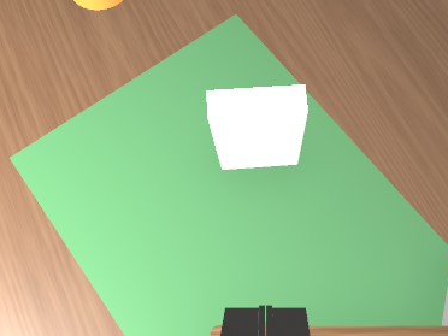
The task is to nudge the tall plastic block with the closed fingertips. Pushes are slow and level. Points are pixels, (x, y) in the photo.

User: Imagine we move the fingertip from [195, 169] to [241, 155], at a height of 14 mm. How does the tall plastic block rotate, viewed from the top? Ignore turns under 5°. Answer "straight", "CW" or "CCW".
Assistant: straight
